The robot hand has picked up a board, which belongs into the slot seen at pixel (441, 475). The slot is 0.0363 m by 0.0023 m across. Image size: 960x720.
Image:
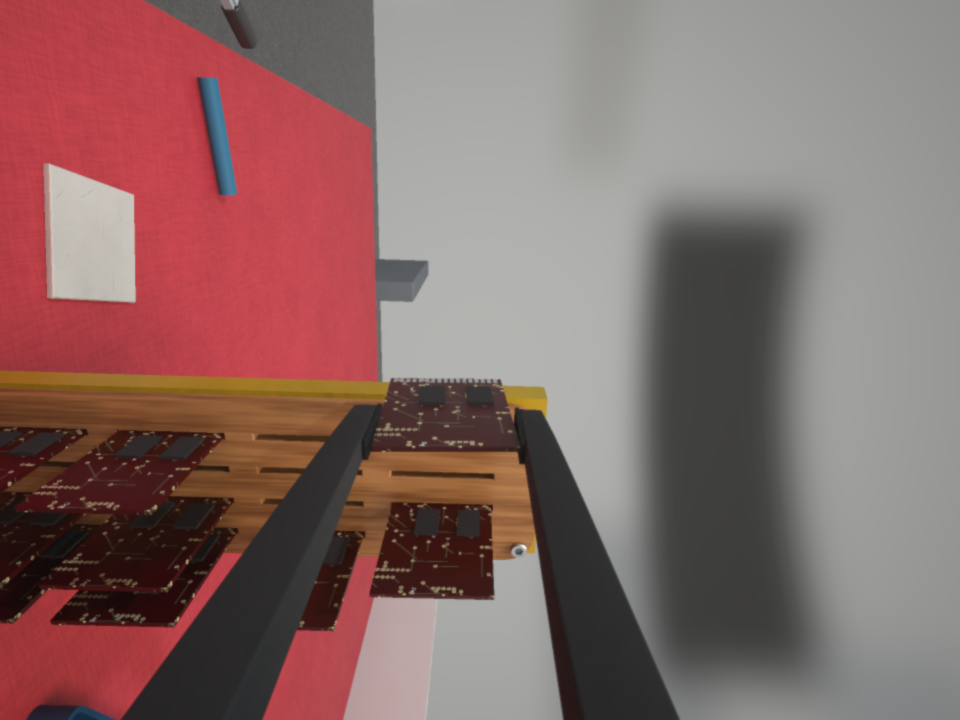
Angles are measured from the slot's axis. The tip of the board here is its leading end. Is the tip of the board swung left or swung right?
It's swung left.
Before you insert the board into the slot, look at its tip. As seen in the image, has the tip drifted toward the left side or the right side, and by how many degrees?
The left side, 3 degrees
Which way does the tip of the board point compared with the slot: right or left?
Left
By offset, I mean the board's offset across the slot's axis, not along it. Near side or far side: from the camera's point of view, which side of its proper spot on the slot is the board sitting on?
Near side
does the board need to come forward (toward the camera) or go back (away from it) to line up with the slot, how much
back, 36.6 mm
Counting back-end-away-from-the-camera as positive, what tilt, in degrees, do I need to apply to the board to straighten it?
3 degrees
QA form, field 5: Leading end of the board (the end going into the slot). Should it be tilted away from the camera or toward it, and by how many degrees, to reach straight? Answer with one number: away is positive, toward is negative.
-3°
